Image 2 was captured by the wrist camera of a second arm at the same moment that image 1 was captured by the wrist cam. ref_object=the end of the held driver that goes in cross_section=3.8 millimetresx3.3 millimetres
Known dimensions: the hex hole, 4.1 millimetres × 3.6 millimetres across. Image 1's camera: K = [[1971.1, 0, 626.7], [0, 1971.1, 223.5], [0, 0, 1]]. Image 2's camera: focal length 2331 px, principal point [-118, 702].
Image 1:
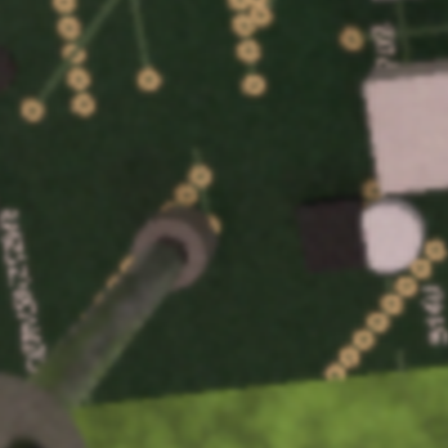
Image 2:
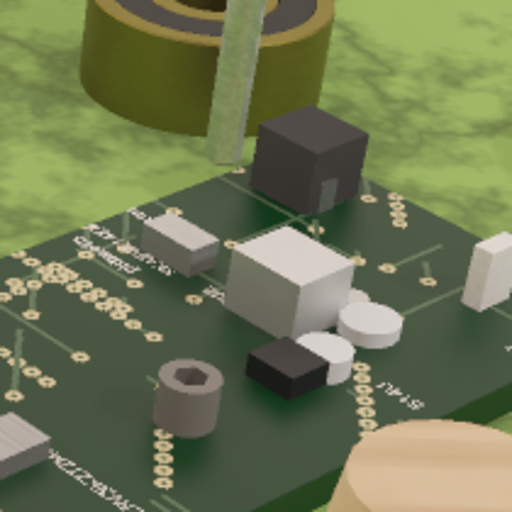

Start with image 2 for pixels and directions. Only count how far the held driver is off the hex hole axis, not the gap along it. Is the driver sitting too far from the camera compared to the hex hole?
Yes
